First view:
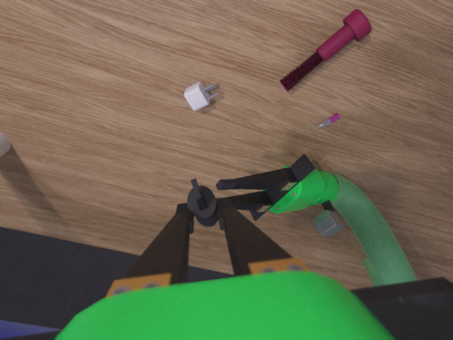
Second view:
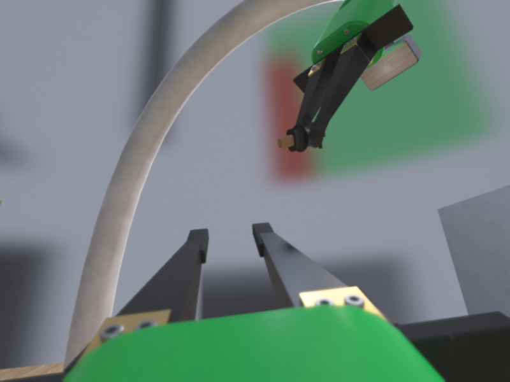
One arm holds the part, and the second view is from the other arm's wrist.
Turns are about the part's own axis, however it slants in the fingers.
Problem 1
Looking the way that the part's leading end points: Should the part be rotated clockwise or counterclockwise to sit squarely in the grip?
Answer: Clockwise

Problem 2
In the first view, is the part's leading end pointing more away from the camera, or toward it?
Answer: Away
